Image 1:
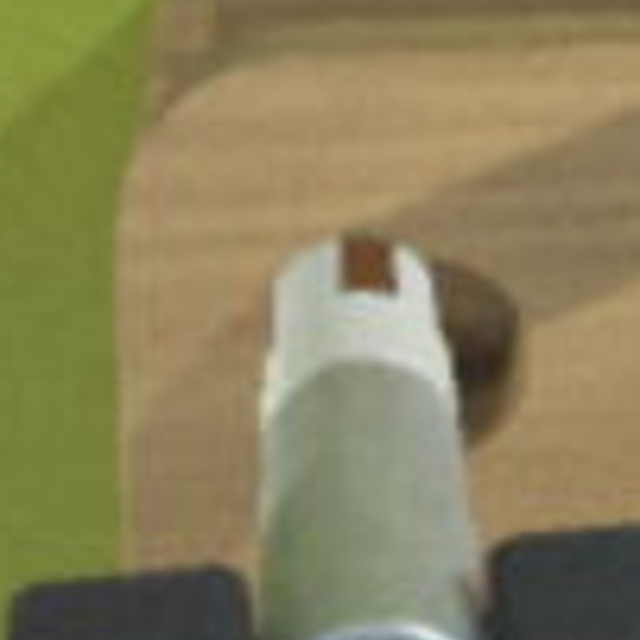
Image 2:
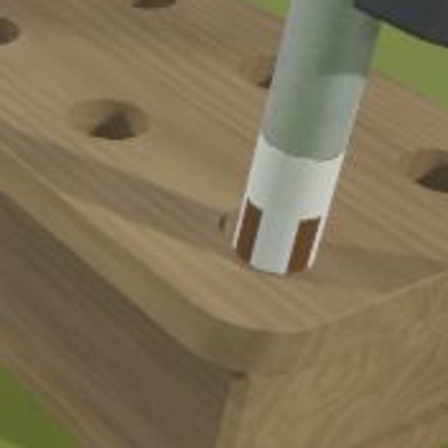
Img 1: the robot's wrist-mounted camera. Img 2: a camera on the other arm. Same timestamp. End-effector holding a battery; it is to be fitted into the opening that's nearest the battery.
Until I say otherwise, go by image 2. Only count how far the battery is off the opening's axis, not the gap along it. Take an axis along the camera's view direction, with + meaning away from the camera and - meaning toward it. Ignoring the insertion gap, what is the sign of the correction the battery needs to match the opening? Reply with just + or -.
+
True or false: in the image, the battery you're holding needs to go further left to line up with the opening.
True
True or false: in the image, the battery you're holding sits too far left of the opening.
False
